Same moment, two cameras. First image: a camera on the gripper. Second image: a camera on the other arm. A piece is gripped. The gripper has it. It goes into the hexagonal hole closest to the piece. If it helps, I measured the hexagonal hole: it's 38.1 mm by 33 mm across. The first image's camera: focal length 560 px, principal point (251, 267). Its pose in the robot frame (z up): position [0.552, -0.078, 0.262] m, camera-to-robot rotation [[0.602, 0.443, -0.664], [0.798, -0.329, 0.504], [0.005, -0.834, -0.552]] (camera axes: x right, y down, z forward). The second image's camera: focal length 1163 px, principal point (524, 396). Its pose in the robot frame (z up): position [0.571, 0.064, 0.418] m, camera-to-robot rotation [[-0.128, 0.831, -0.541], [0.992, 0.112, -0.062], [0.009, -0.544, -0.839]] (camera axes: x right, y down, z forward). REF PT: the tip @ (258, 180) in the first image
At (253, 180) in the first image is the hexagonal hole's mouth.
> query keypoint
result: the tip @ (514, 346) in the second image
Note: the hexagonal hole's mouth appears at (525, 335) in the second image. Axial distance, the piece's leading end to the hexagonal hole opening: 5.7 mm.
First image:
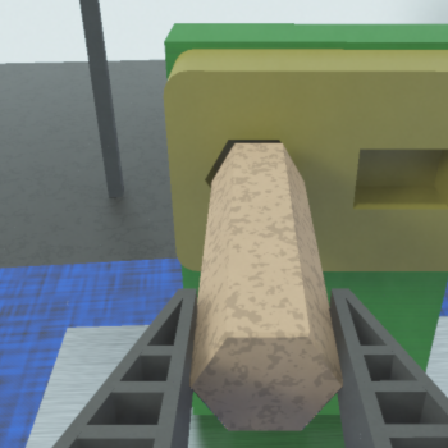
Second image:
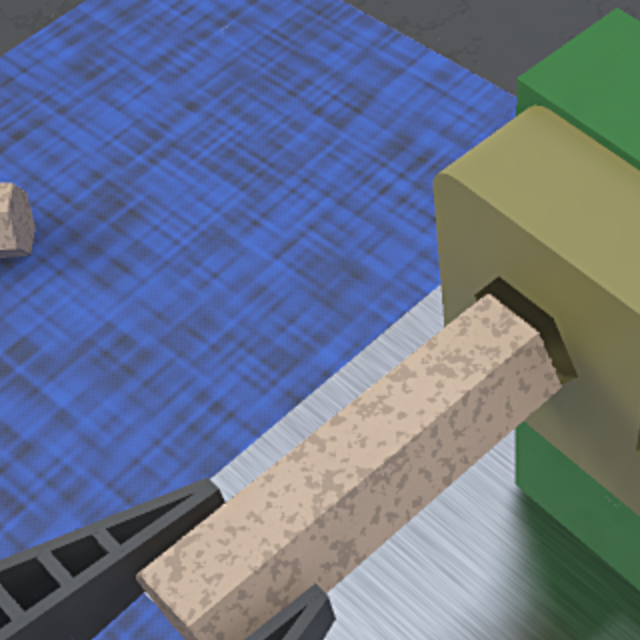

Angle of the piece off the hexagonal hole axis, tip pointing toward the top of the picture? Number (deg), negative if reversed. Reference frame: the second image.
0

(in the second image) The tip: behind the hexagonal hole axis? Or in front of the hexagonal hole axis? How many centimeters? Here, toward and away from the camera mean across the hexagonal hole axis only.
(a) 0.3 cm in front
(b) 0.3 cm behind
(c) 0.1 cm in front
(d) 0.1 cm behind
a

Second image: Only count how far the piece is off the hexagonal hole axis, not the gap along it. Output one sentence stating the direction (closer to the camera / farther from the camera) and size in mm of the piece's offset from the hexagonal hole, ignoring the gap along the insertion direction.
The piece is 3 mm closer to the camera.
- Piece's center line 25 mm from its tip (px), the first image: (259, 211)
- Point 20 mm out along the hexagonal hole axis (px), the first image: (254, 203)
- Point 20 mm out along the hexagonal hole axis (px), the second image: (471, 380)
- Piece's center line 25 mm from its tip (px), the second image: (445, 404)
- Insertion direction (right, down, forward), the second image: [0.69, -0.60, 0.40]
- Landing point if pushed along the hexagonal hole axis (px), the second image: (529, 333)
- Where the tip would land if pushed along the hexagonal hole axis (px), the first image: (257, 174)
